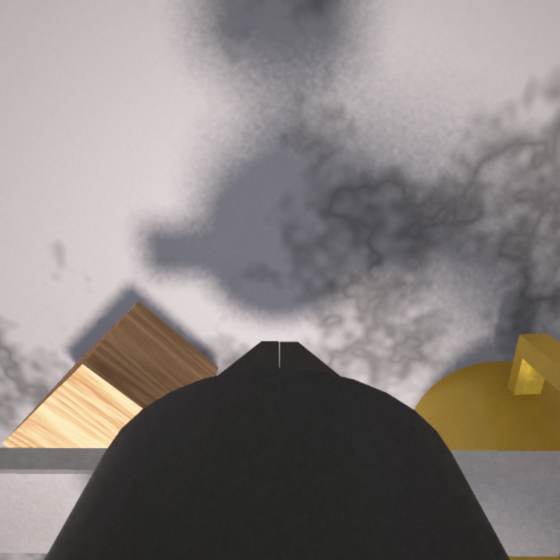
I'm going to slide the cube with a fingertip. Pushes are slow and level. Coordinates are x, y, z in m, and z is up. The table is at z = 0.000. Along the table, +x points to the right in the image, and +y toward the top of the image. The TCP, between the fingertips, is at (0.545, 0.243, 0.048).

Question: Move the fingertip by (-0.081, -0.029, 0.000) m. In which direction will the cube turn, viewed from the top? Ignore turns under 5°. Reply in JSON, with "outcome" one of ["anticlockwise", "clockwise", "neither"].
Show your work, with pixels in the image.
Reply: The push goes from (279, 349) to (68, 415).
In the image, it goes mostly left.
The center of mass is at (126, 399). Projected to the push's height, it's at (104, 437).
The push's line passes above the center of mass.
Pushing left, above the center of mass, turns it counterclockwise.
Answer: {"outcome": "anticlockwise"}

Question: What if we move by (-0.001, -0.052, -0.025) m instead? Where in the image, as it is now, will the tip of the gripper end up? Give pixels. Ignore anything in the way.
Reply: (277, 416)
